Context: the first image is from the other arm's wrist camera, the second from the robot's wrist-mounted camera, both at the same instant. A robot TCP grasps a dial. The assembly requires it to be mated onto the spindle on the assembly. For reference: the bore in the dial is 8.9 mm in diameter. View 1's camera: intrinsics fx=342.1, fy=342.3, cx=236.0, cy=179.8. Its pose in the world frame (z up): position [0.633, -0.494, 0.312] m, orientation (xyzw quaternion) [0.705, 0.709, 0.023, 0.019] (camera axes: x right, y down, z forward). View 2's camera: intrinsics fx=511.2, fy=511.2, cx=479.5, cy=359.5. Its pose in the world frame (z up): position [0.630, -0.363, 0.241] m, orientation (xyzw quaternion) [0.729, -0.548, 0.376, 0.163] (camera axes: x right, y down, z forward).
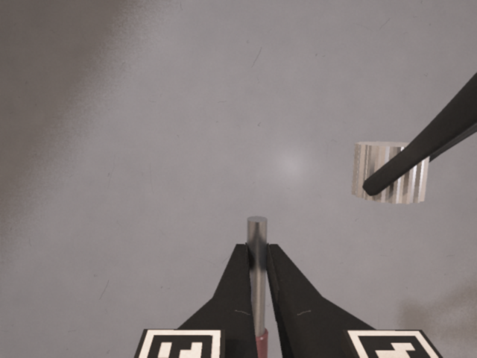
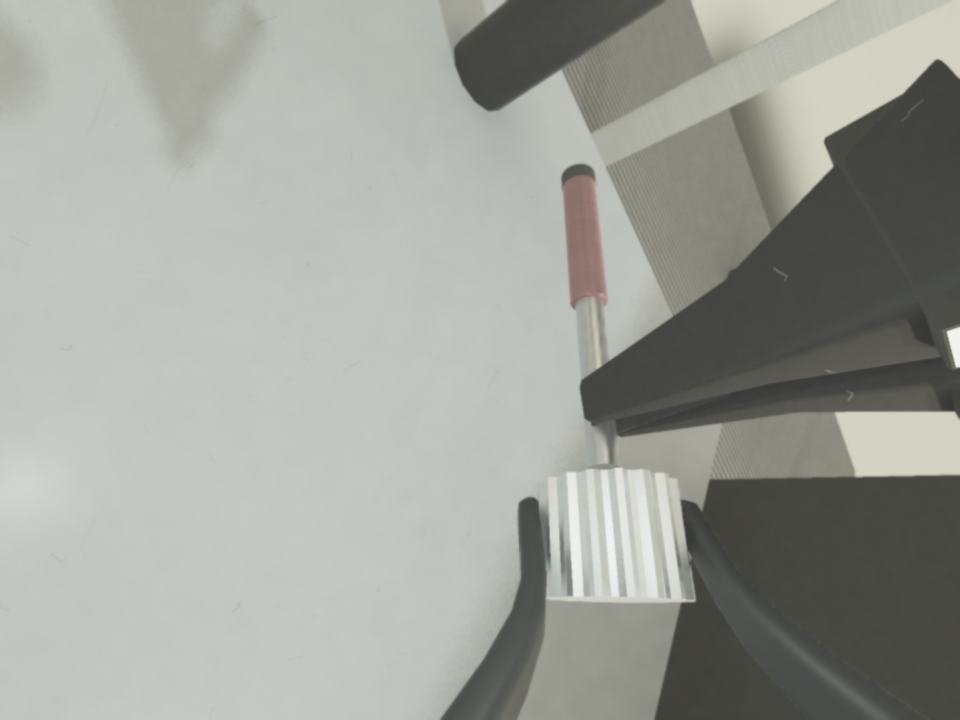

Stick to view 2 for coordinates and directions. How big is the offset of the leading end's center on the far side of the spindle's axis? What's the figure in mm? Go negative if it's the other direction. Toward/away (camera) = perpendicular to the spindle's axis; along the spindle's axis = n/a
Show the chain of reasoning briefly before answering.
View 2: leading end at (605, 486), spindle at (603, 468)
View 1: leading end at (386, 195), spindle at (257, 218)
Let g be the gap along the axis, d the offset away from view 2's camera, and s the offset to the right in view 2
s ≈ 0.2 mm
In view 2 it looks 3.0 mm out along the axis: 0.97 g + 0.25 d = 3.0
In view 1 it looks 44.2 mm across the axis (right is positive): -0.91 d - 0.42 s = 44.2
Solving: g = 15.6 mm, d = -48.7 mm
=> -48.7
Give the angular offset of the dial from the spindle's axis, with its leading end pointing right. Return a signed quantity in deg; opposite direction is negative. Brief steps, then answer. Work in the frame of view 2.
Leading end at (605, 486)
10 mm back along its center line: (611, 547)
If it were straight, that would be at (611, 547)
The difference has a component of 0.0 px left
At about 6.34 px/mm, that's 0.0 / 6.34 = 0.0 mm
Its rear end leans asin(0.0 / 10) = 0° that way
=> 0
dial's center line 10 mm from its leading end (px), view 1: (389, 166)
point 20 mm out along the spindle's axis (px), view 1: (258, 172)
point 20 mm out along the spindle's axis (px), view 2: (610, 546)
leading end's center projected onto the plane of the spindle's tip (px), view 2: (598, 399)
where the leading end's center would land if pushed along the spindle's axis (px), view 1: (382, 239)
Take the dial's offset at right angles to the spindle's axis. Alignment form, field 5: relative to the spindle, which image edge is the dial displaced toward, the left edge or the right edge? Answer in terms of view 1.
Right edge
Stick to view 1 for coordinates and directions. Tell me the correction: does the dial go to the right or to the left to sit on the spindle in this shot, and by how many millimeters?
To the left, 47.1 millimeters
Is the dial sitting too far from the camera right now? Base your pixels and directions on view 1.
No
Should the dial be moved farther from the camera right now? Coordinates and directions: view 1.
Yes
